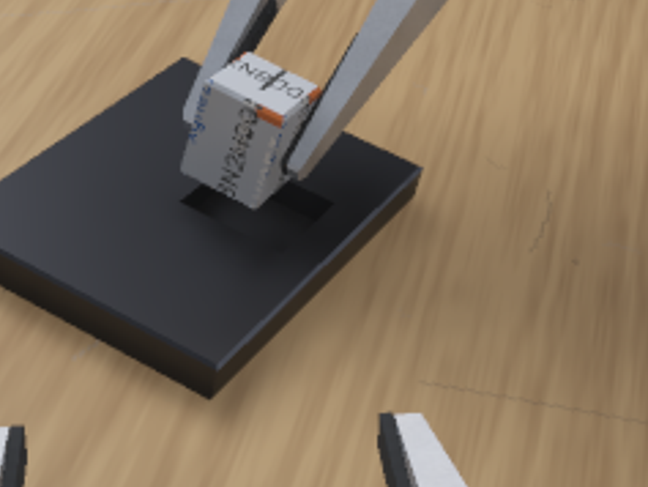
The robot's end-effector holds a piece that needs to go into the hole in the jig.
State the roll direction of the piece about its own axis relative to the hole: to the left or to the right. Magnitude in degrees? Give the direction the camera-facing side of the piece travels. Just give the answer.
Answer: Right, 1°

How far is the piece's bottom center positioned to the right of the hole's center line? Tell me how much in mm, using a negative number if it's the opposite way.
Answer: -5.5

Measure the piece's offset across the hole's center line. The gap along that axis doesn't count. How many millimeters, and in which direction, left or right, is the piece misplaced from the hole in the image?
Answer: 5.5 mm, left

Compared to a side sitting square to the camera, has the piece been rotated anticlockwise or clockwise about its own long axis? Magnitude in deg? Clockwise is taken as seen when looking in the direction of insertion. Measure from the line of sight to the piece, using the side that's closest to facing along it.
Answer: Clockwise, 19°

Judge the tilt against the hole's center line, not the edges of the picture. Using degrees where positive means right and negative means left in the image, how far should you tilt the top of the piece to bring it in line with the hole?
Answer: -3°

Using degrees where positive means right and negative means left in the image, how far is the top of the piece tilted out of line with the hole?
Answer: 3°

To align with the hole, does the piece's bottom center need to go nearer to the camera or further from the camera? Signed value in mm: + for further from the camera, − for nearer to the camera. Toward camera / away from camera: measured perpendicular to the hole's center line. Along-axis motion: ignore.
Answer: -2.0

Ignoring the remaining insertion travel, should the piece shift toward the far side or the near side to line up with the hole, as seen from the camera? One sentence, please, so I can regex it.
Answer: It should shift toward the near side.

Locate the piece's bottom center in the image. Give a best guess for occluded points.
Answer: [236, 175]

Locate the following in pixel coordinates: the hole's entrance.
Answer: [258, 202]

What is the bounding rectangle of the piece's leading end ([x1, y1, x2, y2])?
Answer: [184, 144, 287, 209]

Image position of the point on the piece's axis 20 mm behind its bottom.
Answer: [262, 90]

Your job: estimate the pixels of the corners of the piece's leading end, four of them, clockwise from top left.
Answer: [184, 174], [221, 144], [287, 177], [252, 209]

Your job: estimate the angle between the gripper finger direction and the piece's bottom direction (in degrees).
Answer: 52°

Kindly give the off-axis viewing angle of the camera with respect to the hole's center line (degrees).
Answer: 57°

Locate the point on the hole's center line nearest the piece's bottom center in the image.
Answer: [262, 188]

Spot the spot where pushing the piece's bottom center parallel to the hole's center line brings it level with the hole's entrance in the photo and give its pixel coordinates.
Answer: [232, 190]
